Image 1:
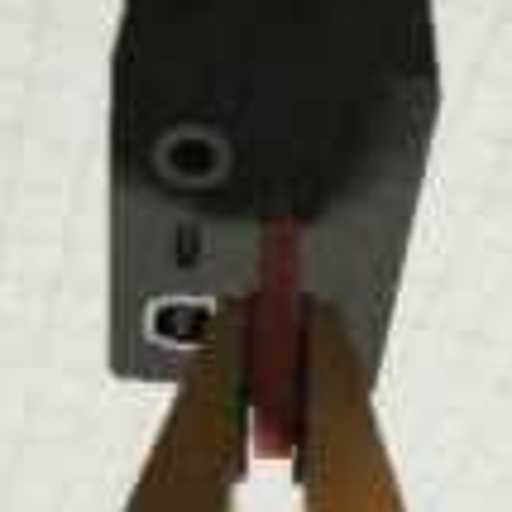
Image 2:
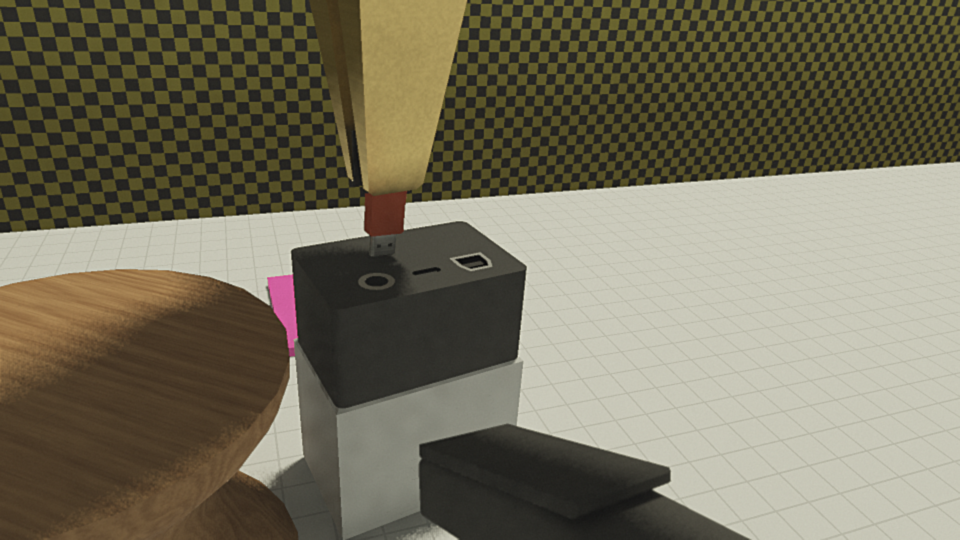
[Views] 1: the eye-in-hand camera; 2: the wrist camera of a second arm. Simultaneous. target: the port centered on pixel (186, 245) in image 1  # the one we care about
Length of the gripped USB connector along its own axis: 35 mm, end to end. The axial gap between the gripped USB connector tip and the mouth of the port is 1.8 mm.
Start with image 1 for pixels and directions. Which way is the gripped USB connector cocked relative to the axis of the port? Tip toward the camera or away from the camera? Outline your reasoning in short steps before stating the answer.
If it were straight, the gripped USB connector would be seen about 41° from end-on
It's seen about 46° from end-on
Its rear end leans 46 - 41 = 5° away from the camera, so its tip points toward the camera
Answer: toward
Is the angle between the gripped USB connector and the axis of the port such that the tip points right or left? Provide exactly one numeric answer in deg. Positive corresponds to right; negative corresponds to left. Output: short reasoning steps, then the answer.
Tip at (279, 214)
30 mm back along its center line: (275, 397)
If it were straight, that would be at (269, 383)
The difference has a component of 7.3 px right
At about 8.56 px/mm, that's 7.3 / 8.56 = 0.9 mm
Its rear end leans asin(0.9 / 30) = 2° that way, so its tip points left
Answer: -2
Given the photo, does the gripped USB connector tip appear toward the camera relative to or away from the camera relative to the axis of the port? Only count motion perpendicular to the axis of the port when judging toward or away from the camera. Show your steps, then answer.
Image 1: tip at (279, 214), port at (186, 245)
Image 2: tip at (382, 254), port at (426, 271)
Let g be the gap along the axis, d the offset away from image 1's camera, and s the offset to the right in image 1
s ≈ 12.2 mm
In image 1 it looks -5.8 mm out along the axis: 0.68 g + 0.73 d - 0.04 s = -5.8
In image 2 it looks -13.5 mm across the axis (right is positive): 0.9 d - 0.44 s = -13.5
Solving: g = 1.9 mm, d = -9.0 mm
Answer: toward
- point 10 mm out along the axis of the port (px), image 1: (179, 295)
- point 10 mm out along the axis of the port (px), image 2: (427, 240)
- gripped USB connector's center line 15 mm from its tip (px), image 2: (385, 206)
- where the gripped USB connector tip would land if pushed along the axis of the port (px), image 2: (382, 259)
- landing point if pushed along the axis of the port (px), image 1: (280, 205)
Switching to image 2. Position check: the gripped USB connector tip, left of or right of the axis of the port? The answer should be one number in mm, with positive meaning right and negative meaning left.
-13.2
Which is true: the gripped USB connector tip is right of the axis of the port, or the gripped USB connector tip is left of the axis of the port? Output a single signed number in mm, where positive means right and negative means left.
-13.2
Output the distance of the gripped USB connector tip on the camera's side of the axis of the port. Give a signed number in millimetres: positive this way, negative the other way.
-7.5
